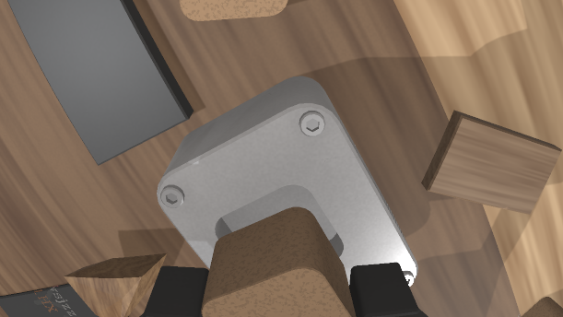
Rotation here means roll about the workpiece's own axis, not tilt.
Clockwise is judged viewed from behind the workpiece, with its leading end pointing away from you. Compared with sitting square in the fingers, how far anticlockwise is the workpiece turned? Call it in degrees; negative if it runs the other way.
27
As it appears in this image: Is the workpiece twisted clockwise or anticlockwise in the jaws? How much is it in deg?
anticlockwise, 27°
